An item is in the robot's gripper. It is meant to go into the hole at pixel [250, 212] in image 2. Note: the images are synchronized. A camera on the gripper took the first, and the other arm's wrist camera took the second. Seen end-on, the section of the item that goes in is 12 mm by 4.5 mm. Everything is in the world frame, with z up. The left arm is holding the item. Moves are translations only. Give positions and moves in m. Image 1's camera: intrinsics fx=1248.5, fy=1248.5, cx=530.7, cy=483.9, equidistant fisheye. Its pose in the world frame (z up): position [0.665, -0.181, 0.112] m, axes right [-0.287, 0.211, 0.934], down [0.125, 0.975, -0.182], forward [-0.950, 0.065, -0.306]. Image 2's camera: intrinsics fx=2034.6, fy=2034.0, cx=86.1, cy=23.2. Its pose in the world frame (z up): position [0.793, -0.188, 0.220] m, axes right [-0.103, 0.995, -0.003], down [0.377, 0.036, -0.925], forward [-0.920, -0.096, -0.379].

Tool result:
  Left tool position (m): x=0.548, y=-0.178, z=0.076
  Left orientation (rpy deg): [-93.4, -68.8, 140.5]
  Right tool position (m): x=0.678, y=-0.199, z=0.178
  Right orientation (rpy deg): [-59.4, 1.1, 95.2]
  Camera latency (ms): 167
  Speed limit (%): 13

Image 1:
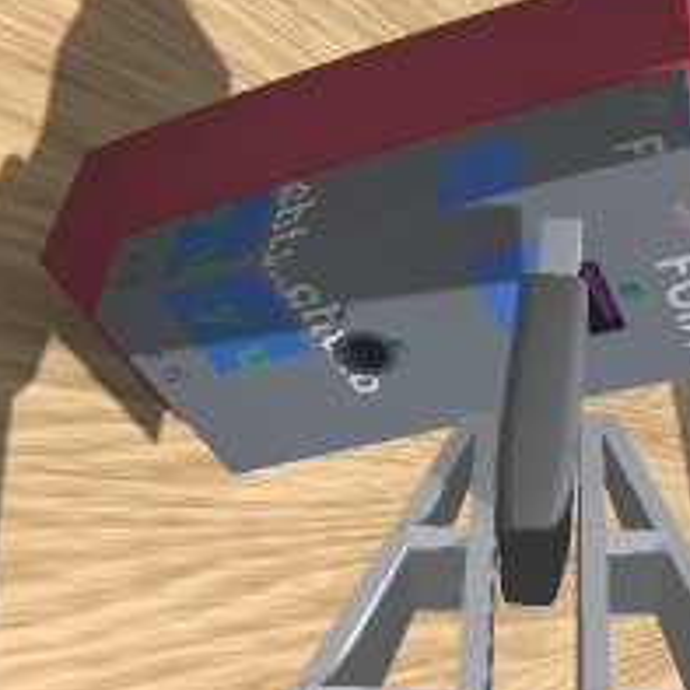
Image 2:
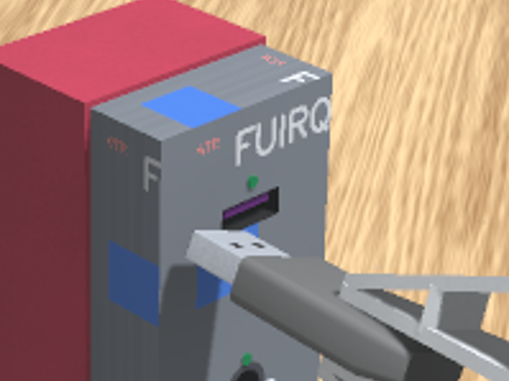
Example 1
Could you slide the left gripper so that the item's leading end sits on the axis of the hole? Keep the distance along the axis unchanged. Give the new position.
x=0.540, y=-0.171, z=0.076
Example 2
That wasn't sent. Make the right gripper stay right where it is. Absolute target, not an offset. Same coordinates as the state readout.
x=0.678, y=-0.199, z=0.178
